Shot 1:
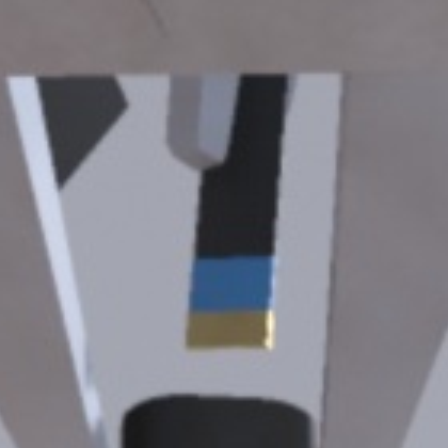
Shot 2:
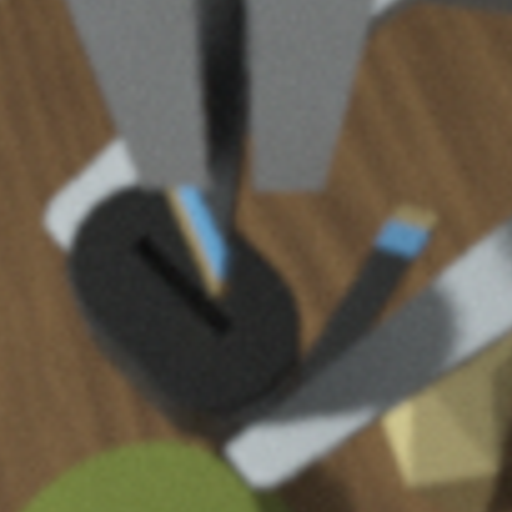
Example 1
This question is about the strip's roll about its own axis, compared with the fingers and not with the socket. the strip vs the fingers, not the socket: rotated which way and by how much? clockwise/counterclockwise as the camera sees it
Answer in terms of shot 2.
counterclockwise, 25°

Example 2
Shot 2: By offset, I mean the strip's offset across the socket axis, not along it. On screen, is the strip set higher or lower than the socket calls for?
higher

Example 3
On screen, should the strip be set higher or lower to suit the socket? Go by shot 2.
lower

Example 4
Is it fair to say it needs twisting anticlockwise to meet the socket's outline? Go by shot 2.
Yes

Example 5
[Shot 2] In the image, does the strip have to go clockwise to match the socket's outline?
No.

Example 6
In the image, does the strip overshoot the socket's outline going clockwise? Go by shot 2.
Yes.

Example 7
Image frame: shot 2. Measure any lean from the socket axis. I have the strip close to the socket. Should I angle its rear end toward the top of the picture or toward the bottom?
Bottom

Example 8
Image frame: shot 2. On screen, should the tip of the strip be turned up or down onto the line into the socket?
up

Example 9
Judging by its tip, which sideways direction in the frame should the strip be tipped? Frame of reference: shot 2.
Right

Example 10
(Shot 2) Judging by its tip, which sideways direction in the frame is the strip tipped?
Left

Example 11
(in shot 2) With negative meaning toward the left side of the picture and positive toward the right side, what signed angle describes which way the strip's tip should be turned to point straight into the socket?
+5°

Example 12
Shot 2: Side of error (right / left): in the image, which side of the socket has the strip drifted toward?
Right
